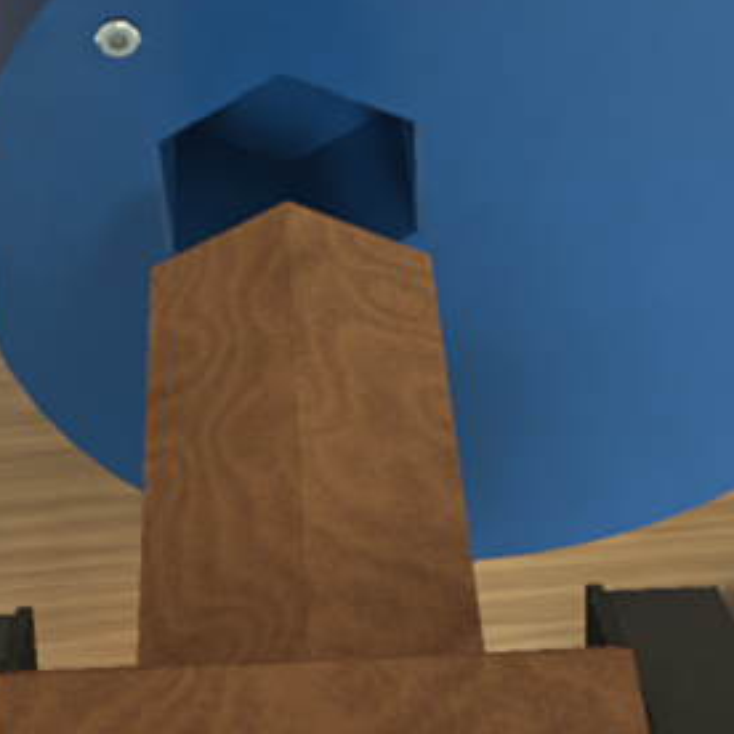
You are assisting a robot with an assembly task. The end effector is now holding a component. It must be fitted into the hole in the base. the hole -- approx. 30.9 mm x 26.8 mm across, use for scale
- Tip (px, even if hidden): (293, 314)
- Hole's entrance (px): (291, 193)
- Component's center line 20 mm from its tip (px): (301, 474)
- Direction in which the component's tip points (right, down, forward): [-0.01, -0.62, 0.78]
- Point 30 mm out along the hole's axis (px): (306, 404)
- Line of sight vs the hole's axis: 41°
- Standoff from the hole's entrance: 19.9 mm
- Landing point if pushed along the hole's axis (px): (284, 181)
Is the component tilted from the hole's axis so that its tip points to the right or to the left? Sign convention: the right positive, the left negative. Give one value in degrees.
+1
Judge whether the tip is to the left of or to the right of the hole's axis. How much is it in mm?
0.7 mm left
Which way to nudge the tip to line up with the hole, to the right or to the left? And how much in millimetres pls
0.7 mm right
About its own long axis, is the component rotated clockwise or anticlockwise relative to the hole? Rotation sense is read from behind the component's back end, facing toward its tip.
Clockwise
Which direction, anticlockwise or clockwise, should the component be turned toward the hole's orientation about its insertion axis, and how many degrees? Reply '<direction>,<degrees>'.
anticlockwise,2
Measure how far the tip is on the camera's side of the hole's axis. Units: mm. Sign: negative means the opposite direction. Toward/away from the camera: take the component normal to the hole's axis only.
+1.8
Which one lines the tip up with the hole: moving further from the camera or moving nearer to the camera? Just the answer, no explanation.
Further
